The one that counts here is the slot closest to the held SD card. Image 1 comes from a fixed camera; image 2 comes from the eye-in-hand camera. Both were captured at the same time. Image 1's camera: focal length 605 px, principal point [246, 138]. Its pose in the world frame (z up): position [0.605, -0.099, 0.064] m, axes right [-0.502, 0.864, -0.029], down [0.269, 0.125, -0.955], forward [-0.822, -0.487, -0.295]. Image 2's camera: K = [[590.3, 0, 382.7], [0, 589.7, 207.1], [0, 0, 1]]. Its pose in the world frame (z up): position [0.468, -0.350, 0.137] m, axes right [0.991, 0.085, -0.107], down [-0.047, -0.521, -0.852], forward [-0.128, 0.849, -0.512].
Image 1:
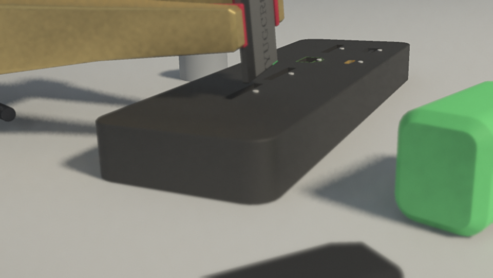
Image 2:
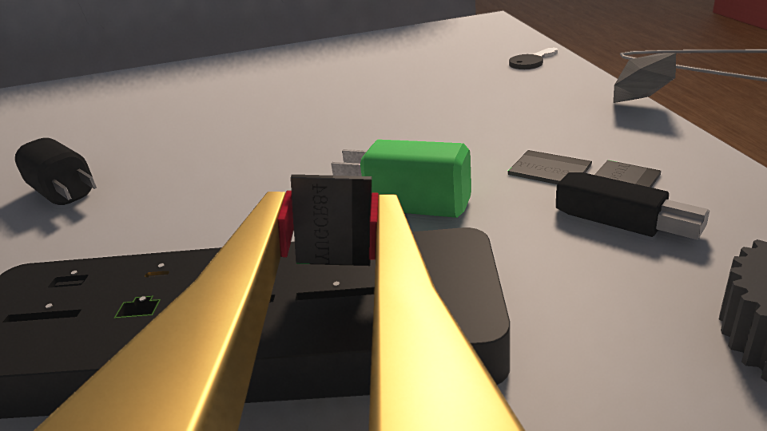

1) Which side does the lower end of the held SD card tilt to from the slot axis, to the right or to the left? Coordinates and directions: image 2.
left

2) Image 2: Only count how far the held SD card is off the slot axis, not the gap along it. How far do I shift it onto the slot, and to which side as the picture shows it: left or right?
1.2 mm to the left

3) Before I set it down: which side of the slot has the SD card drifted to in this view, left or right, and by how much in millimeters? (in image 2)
Right, 1.2 millimeters

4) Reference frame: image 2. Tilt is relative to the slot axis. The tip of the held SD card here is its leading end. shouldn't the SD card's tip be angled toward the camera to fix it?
yes

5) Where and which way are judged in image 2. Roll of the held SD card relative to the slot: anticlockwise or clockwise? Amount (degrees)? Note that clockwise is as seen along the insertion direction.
0.0°

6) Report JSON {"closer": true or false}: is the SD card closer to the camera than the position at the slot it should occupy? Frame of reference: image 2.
{"closer": false}

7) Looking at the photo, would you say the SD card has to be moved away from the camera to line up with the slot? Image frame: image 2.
No

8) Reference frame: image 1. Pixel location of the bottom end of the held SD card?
[261, 72]

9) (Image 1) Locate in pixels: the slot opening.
[243, 90]

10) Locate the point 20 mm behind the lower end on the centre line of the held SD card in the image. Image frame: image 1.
[256, 13]

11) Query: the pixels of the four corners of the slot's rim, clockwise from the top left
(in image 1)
[221, 98], [254, 83], [263, 83], [231, 99]

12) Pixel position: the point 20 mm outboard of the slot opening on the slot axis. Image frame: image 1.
[241, 33]

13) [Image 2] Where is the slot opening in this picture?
[335, 293]

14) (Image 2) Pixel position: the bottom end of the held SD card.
[333, 263]

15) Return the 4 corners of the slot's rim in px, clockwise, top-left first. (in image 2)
[296, 292], [375, 286], [375, 294], [294, 300]

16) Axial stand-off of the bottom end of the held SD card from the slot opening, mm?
6.9 mm

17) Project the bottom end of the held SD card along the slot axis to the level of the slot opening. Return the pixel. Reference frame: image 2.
[336, 280]

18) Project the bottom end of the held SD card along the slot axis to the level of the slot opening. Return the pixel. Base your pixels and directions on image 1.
[261, 92]
